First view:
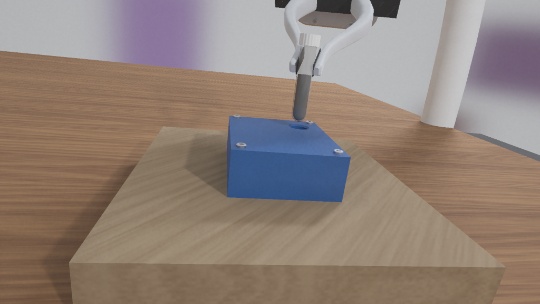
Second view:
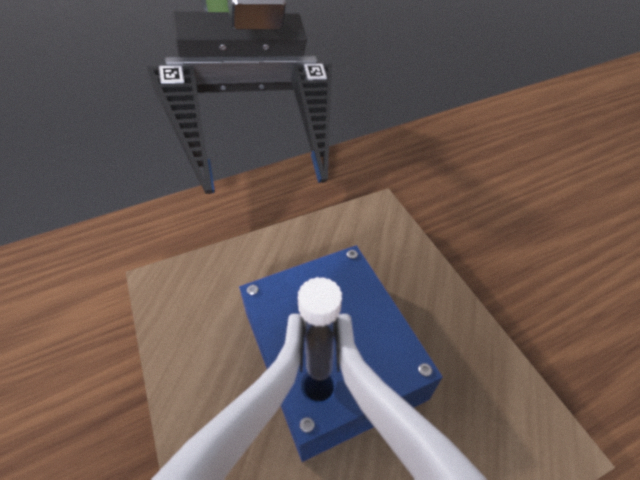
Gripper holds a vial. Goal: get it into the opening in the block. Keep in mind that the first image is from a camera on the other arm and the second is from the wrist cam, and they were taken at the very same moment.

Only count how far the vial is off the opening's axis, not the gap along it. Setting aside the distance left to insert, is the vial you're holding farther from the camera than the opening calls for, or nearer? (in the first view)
Nearer
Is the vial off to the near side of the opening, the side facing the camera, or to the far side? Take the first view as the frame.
near
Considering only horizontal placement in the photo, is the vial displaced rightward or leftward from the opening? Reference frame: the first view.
It's displaced leftward.
